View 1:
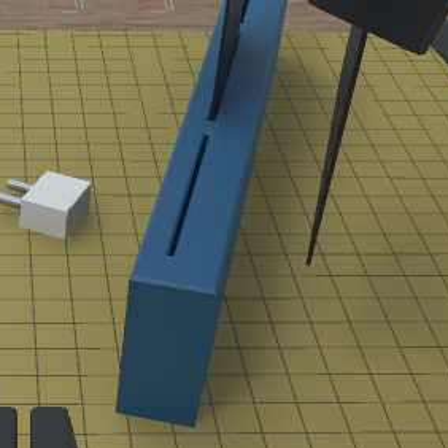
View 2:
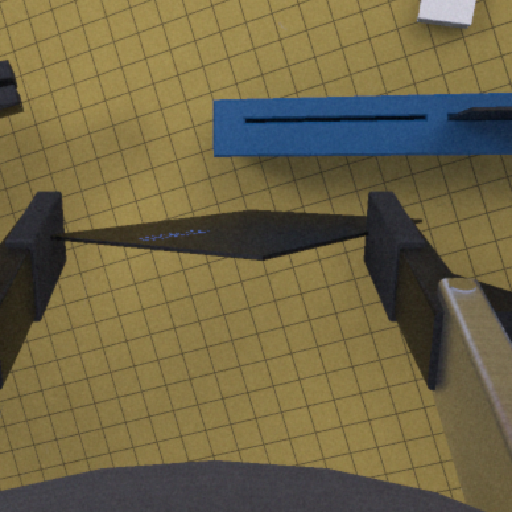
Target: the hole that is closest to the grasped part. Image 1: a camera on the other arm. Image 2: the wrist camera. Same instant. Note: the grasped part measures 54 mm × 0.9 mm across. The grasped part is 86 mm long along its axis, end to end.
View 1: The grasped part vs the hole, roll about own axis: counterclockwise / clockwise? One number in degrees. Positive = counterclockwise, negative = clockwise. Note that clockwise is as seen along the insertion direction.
-1
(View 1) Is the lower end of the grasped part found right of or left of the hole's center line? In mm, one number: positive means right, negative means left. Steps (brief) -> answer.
Tip at (326, 163), hole at (190, 188)
Gap along the axis ≈ 11.4 mm
Pushed straight in, it lands at (316, 208)
Its miss has a component of 126.9 px right
Scale that way ≈ 4.5 px/mm
Offset = 126.9 / 4.5 = 28.2 mm
So: 28.2
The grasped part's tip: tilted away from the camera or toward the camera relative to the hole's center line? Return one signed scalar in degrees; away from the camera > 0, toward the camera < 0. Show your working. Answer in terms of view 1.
If it were straight, the grasped part would be seen about 61° from end-on
It's seen about 39° from end-on
Its tail end leans 61 - 39 = 22° toward the camera, so its tip points away from the camera
So: 22
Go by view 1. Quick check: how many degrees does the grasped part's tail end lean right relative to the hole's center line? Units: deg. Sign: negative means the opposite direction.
-1
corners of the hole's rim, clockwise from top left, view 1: (204, 134), (209, 135), (174, 251), (169, 251)
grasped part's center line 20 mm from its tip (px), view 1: (341, 100)
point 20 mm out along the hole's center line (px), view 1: (201, 108)
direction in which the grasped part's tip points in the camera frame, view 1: [0.09, 0.46, 0.88]
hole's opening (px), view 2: (332, 119)
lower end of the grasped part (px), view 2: (331, 215)
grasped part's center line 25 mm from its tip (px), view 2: (290, 222)
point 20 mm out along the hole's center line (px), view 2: (329, 117)
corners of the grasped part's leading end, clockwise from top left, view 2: (255, 209), (417, 218), (417, 222), (255, 212)
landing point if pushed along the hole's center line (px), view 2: (333, 212)
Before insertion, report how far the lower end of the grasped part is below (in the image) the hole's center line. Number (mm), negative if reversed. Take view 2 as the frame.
28.2
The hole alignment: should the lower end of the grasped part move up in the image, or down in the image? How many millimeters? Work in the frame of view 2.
28.2 mm up
